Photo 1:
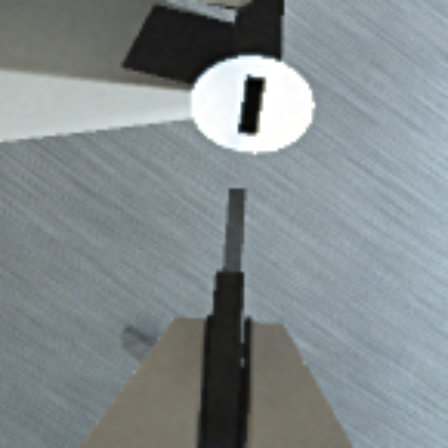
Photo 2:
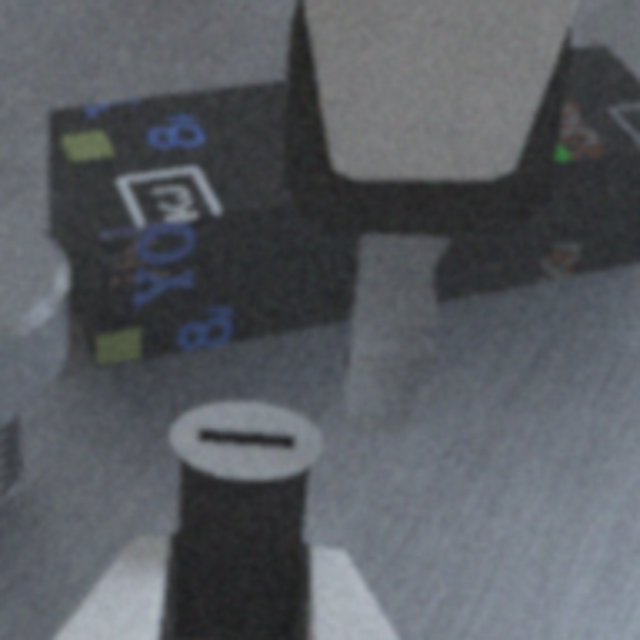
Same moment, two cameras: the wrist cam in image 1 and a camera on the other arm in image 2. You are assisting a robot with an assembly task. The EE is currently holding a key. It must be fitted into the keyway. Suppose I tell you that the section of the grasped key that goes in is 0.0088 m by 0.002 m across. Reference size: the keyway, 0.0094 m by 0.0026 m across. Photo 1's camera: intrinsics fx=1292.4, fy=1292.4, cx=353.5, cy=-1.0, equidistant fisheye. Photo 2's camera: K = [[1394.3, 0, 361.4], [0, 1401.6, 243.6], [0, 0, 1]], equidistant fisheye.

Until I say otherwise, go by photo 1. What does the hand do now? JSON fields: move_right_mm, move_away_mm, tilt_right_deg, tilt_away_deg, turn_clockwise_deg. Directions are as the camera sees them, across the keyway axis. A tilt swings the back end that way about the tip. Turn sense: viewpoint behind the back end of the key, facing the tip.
{"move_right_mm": 1.0, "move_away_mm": -13.3, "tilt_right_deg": 0, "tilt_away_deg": 0, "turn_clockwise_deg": 5}
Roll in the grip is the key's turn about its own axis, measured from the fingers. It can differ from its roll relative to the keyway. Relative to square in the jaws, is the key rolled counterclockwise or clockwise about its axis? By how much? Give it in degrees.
1.4° counterclockwise
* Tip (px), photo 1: (237, 198)
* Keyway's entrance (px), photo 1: (252, 105)
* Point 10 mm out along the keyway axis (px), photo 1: (248, 160)
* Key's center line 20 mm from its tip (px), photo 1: (230, 315)
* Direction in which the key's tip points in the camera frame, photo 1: [-0.02, -0.56, 0.83]
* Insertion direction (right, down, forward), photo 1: [-0.02, -0.56, 0.83]
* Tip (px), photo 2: (386, 428)
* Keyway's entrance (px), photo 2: (246, 439)
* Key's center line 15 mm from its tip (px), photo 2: (403, 286)
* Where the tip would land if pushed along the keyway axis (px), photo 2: (383, 449)
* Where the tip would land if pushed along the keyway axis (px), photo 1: (238, 185)
